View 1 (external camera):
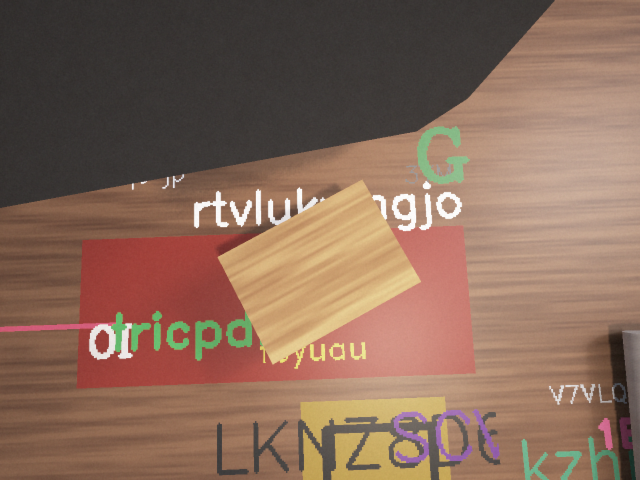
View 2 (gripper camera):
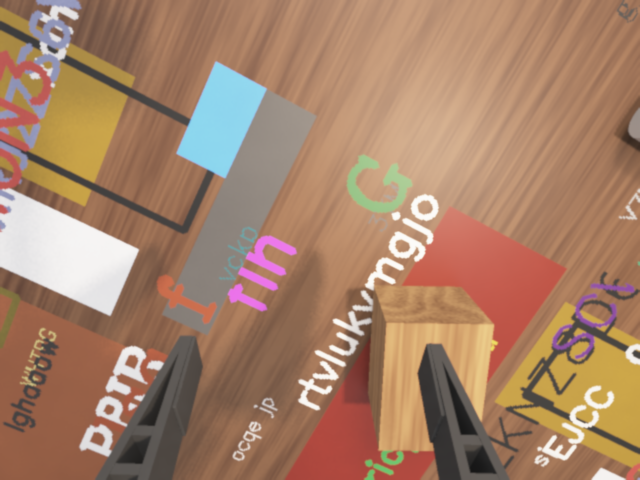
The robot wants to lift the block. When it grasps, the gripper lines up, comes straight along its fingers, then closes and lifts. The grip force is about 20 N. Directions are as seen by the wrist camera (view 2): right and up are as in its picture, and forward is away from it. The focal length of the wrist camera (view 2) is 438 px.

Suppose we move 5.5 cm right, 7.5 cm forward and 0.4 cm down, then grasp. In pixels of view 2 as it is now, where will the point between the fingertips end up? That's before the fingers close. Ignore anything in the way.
(432, 321)

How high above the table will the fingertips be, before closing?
2.7 cm

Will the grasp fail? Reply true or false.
false

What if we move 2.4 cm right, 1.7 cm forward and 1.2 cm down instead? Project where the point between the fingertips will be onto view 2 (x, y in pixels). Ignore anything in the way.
(384, 378)

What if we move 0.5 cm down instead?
(310, 372)
